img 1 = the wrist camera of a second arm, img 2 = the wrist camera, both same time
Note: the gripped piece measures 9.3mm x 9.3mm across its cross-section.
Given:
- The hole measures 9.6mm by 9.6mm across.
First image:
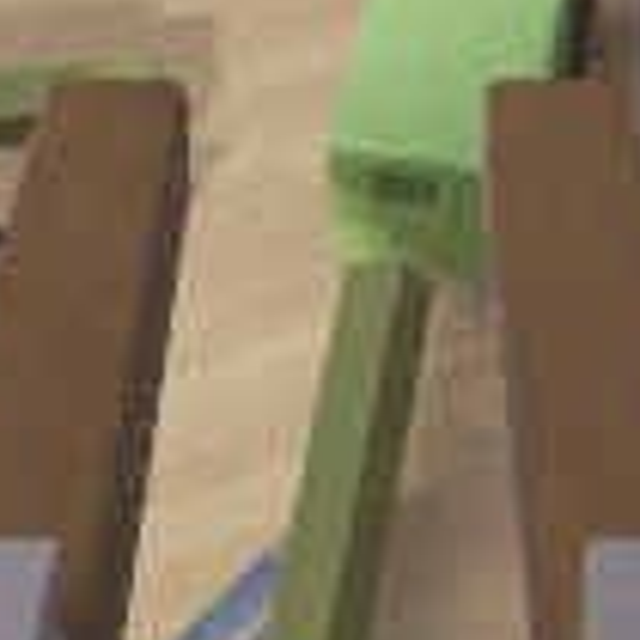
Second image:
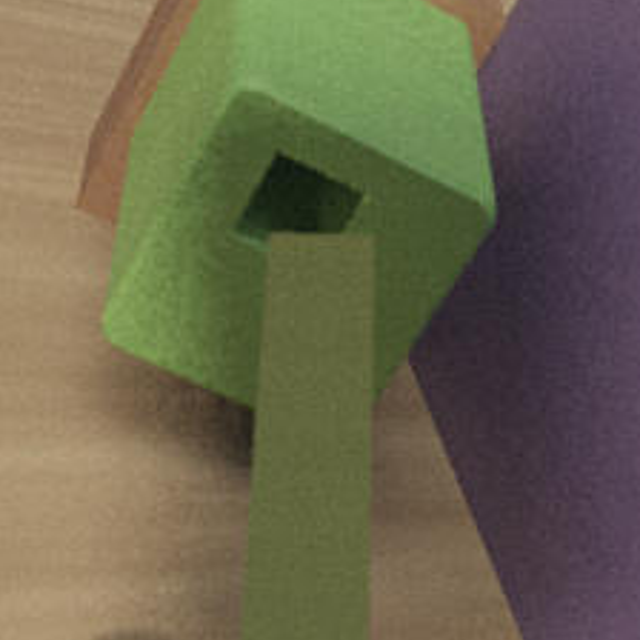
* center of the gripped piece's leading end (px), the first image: [390, 274]
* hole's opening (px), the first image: [406, 192]
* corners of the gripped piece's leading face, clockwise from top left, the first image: [346, 261], [402, 259], [435, 286], [379, 288]
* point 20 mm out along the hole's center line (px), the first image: [374, 314]
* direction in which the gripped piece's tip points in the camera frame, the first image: [0.19, -0.85, 0.49]
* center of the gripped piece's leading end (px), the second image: [322, 275]
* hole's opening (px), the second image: [298, 214]
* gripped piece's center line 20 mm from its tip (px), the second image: [315, 421]
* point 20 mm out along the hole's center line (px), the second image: [297, 322]
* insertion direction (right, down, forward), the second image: [0.00, -0.64, 0.77]
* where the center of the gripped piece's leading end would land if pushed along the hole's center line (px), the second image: [321, 198]
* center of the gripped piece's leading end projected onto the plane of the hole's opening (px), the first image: [413, 185]
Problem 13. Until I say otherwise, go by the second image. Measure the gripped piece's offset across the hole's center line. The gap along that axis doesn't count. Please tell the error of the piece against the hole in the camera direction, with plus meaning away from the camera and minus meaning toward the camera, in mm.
-1.7 mm
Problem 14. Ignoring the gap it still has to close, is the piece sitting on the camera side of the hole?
Yes
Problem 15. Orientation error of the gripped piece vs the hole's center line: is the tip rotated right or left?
right
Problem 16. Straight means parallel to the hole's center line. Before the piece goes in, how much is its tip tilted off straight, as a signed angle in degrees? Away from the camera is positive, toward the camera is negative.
-7°
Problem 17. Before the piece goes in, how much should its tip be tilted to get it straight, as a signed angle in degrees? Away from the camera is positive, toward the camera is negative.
+7°
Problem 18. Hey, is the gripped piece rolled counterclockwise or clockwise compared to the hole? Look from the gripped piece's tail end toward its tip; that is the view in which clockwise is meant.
counterclockwise
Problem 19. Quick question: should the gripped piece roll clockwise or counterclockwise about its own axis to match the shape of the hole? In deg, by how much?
clockwise, 28°
